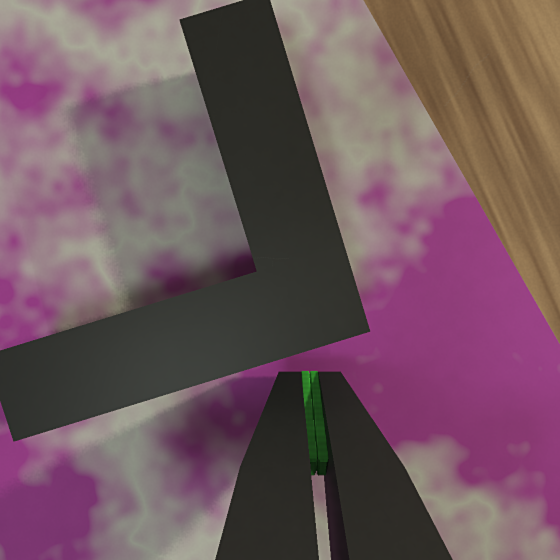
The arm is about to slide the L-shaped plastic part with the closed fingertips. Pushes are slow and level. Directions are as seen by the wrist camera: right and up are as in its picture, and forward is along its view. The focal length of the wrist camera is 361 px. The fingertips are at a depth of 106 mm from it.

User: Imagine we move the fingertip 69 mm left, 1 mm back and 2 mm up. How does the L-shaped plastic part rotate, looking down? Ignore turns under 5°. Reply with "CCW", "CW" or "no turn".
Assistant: CW

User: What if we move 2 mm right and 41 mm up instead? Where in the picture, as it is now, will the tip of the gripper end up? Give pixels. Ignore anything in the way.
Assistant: (316, 237)
